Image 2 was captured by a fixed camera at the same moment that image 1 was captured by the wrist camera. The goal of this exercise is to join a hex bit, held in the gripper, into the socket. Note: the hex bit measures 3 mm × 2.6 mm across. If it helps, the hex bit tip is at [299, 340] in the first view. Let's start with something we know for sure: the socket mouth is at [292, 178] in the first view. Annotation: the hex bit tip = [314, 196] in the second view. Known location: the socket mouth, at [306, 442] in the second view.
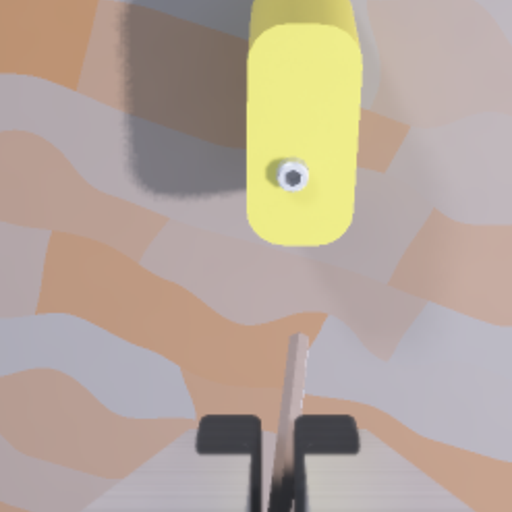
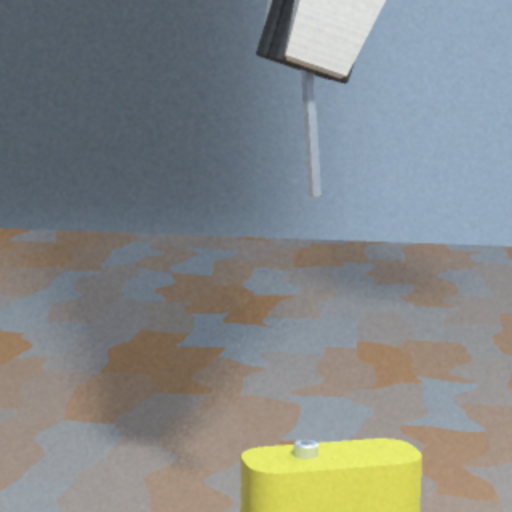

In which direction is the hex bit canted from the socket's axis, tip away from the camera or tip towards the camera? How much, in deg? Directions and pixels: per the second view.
3° towards
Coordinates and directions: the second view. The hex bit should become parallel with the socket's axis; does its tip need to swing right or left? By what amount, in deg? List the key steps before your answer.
Tip at [314, 196]
20 mm back along its center line: [309, 107]
If it were straight, that would be at [317, 107]
The difference has a component of 7.3 px left
At about 4.51 px/mm, that's 7.3 / 4.51 = 1.6 mm
Its back end leans asin(1.6 / 20) = 5° that way, so its tip points right
Answer: 5° left
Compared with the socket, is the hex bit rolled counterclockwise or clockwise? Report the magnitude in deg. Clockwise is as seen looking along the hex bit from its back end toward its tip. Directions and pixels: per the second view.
Hard to tell from this view: probably between 11° clockwise and 19° counterclockwise. I'd look again from closer, or from another side.
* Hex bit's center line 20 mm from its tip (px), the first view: [288, 430]
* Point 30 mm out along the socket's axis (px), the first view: [294, 253]
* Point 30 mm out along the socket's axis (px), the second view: [309, 317]
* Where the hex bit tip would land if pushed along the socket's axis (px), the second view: [309, 442]
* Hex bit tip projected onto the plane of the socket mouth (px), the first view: [294, 175]
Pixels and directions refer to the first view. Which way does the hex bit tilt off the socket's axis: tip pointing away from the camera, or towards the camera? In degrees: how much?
3° towards
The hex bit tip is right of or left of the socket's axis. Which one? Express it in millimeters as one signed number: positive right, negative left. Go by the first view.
0.3
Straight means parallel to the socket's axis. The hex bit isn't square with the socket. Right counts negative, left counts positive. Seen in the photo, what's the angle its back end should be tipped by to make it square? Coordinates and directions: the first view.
-5°
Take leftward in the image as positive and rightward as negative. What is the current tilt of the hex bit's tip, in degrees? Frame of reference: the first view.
-5°
